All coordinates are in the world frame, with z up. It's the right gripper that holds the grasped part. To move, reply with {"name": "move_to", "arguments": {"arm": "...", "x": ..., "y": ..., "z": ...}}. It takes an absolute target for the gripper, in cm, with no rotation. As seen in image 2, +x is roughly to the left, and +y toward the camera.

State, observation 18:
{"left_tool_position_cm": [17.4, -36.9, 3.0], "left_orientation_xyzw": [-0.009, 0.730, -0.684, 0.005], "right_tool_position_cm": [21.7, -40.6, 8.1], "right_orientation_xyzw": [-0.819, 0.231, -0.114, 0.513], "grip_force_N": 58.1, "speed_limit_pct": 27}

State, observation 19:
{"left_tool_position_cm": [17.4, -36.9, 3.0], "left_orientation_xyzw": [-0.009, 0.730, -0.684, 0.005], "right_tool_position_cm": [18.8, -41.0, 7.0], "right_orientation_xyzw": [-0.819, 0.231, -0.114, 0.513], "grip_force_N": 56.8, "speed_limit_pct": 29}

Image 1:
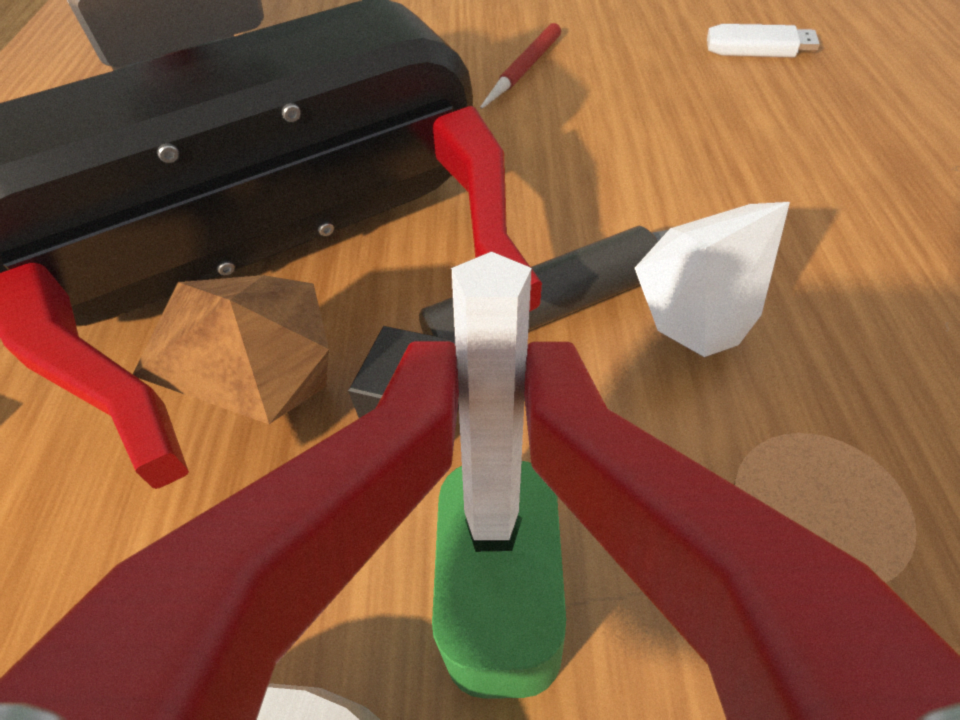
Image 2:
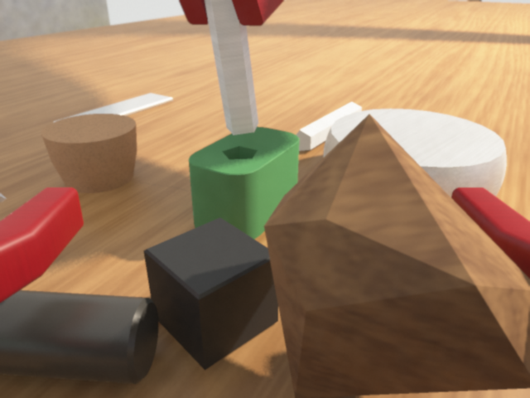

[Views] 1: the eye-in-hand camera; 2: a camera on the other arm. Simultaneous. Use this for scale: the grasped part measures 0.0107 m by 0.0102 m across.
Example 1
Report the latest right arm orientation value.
[-0.819, 0.231, -0.114, 0.513]

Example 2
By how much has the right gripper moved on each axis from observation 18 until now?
[-2.9, -0.4, -1.1]

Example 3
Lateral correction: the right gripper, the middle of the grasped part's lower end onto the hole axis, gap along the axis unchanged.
{"name": "move_to", "arguments": {"arm": "right", "x": 18.9, "y": -40.8, "z": 7.0}}

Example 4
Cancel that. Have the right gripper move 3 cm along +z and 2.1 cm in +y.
{"name": "move_to", "arguments": {"arm": "right", "x": 18.8, "y": -38.9, "z": 10.0}}
